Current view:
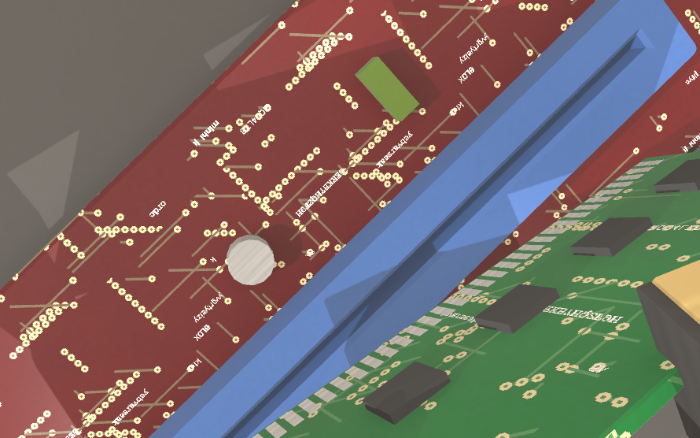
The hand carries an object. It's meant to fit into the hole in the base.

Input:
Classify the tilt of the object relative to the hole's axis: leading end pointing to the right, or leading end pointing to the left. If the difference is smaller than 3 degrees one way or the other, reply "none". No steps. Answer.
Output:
left

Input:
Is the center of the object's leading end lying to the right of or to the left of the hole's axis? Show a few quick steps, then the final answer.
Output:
Leading end at [395, 343], hole at [408, 270]
Gap along the axis ≈ 16.1 mm
Pushed straight in, it lands at [361, 297]
Its miss has a component of 47.3 px to the left
Scale that way ≈ 7.26 px/mm
Offset = 47.3 / 7.26 = 6.5 mm
=> left

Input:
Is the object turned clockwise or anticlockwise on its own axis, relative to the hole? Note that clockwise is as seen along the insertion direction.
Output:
clockwise

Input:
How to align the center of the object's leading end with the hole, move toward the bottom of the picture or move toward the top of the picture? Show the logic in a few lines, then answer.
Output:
Leading end at [395, 343], hole at [408, 270]
Gap along the axis ≈ 16.1 mm
Pushed straight in, it lands at [361, 297]
Its miss has a component of 24.5 px toward the bottom of the picture
Scale that way ≈ 7.22 px/mm
Offset = 24.5 / 7.22 = 3.4 mm
=> up

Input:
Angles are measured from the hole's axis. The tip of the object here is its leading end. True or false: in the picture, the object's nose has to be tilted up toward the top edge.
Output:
True

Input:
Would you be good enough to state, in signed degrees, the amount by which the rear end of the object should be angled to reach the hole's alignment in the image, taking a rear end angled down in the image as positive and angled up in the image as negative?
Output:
+11°
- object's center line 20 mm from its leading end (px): [515, 381]
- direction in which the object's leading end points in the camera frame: [-0.38, 0.04, 0.92]
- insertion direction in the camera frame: [-0.17, -0.17, 0.97]
